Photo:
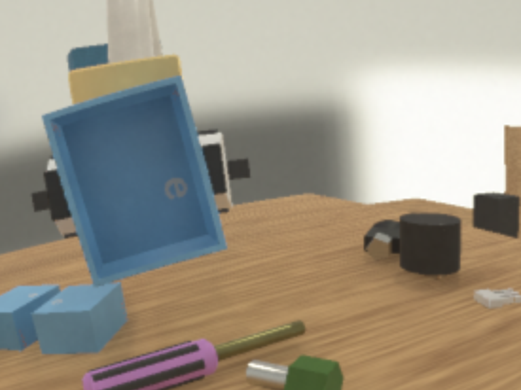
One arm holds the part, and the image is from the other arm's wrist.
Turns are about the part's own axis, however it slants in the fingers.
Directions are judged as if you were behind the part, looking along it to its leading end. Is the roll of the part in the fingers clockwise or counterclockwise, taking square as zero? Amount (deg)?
7° clockwise

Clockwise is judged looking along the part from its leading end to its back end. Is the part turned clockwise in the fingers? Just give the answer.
No
